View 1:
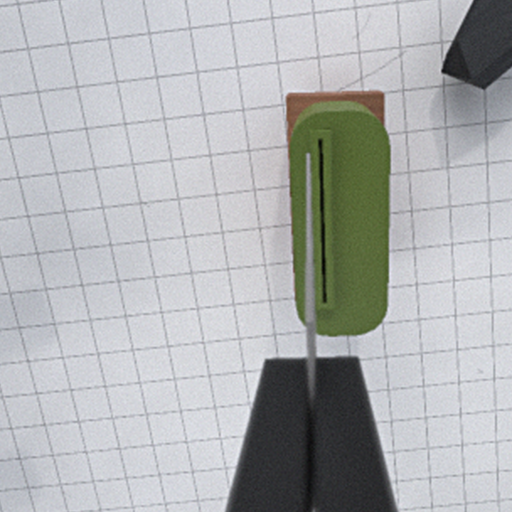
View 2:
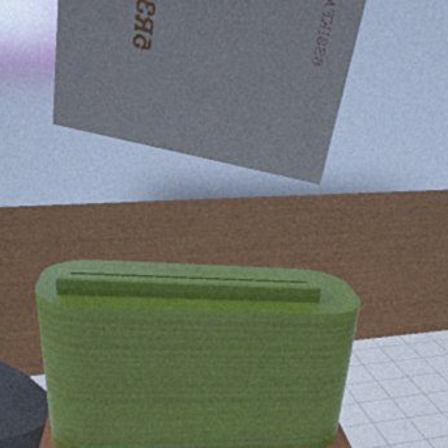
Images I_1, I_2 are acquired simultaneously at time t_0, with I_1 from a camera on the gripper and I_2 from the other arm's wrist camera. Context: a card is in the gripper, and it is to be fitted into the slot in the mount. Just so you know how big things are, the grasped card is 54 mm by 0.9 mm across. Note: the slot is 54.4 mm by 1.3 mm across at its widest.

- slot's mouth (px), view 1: [322, 225]
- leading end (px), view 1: [311, 247]
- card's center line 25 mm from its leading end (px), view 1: [312, 288]
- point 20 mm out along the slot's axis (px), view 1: [323, 242]
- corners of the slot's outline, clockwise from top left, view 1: [318, 142], [322, 142], [326, 300], [322, 300]
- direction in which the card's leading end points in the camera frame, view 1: [-0.01, -0.49, 0.87]
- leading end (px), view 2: [195, 156]
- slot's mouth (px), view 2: [194, 277]
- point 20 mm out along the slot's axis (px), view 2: [197, 188]
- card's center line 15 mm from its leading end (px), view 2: [207, 73]
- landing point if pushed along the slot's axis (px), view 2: [191, 283]
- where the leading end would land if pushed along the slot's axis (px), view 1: [311, 223]
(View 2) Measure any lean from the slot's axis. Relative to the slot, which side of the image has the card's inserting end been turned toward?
Left
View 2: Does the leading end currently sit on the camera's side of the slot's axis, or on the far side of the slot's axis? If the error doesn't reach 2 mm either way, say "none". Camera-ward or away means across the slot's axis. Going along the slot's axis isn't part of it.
camera's side
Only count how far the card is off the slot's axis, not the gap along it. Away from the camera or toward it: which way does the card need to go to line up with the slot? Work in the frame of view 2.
away
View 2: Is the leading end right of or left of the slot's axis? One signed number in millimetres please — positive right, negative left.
-0.6
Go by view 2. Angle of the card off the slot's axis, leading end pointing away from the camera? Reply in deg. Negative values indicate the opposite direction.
-1
